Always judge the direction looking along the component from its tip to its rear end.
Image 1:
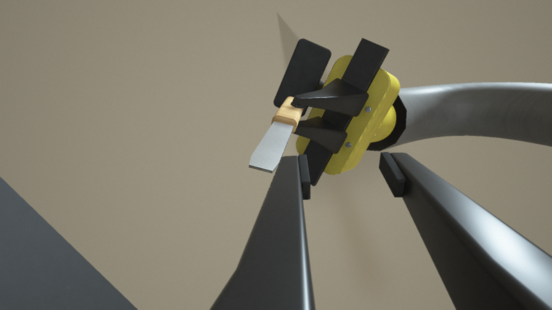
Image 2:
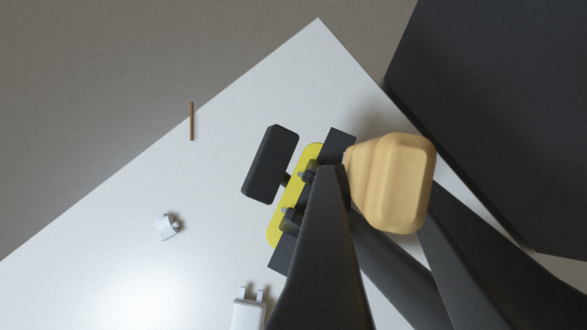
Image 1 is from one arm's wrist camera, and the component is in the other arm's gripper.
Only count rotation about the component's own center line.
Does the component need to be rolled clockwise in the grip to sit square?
Yes
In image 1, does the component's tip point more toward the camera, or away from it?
Toward
